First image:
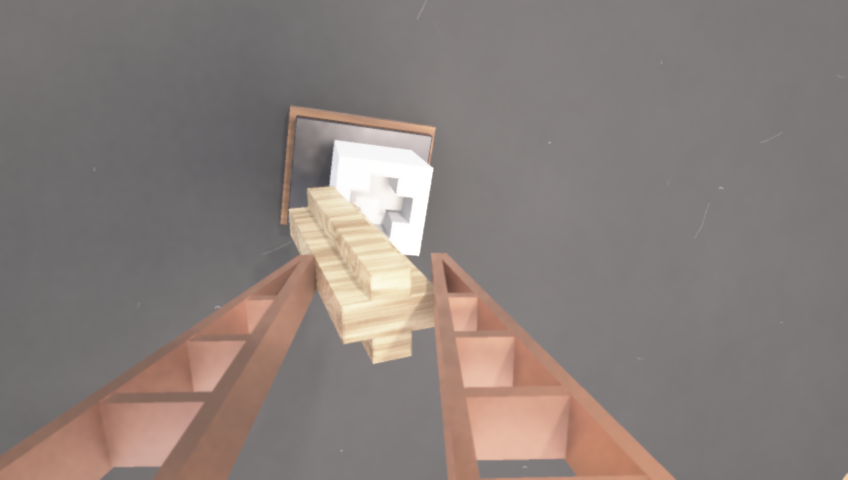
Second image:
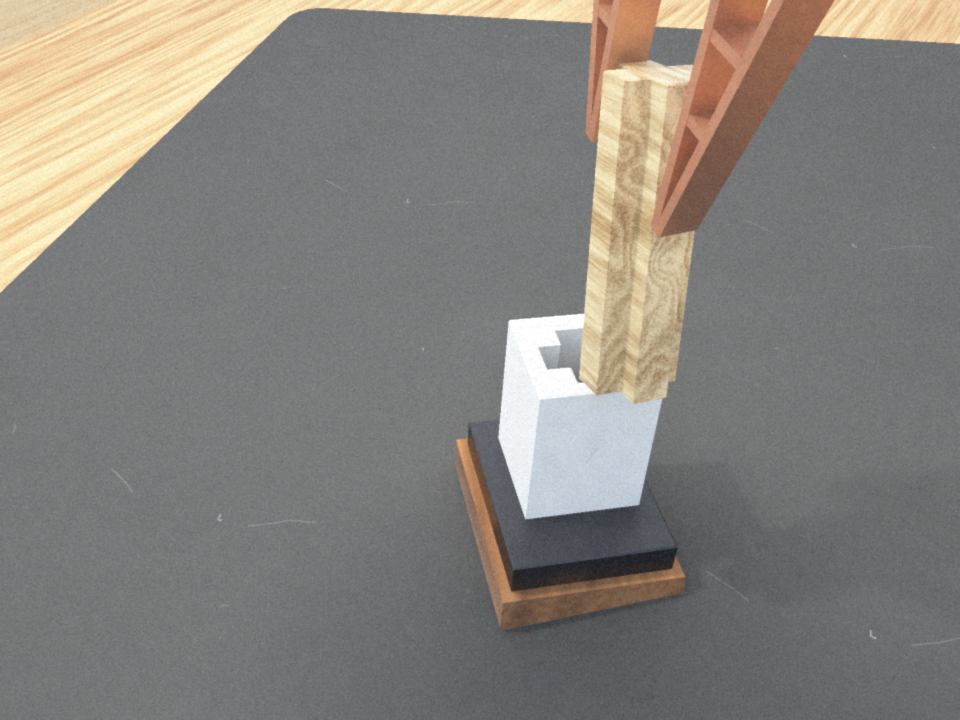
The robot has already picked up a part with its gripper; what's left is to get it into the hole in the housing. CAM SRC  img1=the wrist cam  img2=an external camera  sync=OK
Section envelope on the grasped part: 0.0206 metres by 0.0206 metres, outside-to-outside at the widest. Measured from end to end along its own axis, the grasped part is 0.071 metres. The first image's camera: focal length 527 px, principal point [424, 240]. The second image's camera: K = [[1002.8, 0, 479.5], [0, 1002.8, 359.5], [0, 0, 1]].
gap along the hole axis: 6.0 mm
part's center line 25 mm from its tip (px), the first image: [340, 243]
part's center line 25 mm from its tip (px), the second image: [637, 281]
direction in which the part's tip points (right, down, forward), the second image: [-0.02, 0.88, 0.47]
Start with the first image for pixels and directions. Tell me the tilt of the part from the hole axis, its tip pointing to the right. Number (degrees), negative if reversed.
-10
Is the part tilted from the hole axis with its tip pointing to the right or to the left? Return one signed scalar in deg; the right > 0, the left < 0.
-10
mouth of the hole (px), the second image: [584, 351]
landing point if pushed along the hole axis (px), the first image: [321, 213]
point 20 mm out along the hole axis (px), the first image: [389, 224]
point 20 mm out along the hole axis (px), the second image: [594, 285]
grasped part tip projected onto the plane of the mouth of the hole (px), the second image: [623, 400]
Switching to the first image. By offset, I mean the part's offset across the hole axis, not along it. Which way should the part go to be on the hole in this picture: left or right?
right
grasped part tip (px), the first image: [322, 218]
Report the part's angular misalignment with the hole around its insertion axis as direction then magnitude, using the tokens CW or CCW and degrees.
CCW 9
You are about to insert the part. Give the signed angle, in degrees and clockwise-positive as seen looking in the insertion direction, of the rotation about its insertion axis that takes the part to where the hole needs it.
+9°
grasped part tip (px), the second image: [626, 380]
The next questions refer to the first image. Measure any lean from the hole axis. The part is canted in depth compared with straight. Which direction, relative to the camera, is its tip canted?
Toward the camera
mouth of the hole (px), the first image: [381, 208]
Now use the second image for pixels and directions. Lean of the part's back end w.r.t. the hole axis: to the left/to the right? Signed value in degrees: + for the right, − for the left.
-4
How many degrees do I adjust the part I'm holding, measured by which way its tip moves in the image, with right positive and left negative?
-4°
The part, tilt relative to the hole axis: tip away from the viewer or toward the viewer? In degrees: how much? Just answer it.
10 deg toward
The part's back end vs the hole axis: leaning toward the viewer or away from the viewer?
away
